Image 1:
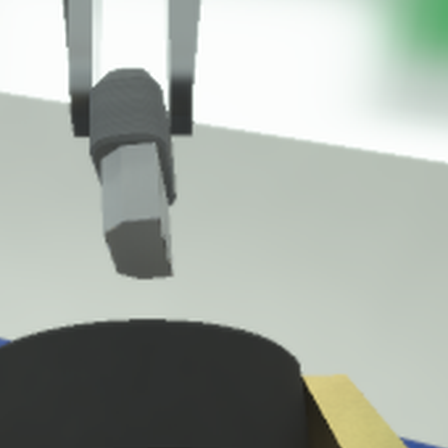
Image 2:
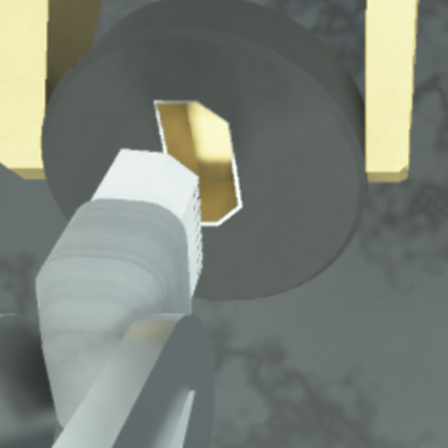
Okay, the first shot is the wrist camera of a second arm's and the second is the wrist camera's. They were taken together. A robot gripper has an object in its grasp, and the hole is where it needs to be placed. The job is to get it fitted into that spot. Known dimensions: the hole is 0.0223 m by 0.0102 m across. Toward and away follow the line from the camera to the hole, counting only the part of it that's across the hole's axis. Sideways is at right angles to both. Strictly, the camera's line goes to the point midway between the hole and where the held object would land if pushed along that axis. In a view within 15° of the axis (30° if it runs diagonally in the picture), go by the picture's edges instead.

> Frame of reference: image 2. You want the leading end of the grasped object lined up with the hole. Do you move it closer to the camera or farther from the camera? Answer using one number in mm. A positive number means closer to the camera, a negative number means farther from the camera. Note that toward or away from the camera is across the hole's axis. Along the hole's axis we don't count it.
-2
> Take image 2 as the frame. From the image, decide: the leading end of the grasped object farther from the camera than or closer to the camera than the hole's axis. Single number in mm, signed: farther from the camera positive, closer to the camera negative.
-2
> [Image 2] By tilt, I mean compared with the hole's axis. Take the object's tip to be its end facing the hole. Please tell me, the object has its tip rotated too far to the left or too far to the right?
Too far to the left.
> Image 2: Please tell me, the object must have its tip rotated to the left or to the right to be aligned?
To the right.
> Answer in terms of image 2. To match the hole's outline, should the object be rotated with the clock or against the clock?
against
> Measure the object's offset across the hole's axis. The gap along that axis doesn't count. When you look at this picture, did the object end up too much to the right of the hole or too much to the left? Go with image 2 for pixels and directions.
left
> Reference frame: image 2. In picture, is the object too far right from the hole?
No
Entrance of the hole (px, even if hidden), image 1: (139, 368)
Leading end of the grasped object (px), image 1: (138, 252)
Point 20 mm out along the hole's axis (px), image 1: (136, 254)
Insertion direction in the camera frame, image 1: [0.03, 0.89, -0.45]
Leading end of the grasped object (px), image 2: (165, 218)
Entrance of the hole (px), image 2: (201, 165)
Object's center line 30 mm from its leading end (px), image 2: (99, 370)
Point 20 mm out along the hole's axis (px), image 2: (169, 233)
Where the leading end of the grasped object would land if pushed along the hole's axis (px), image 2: (197, 154)
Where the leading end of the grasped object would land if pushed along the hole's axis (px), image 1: (141, 364)
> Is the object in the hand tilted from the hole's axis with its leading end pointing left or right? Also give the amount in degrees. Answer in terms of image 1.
Right, 1.1 degrees
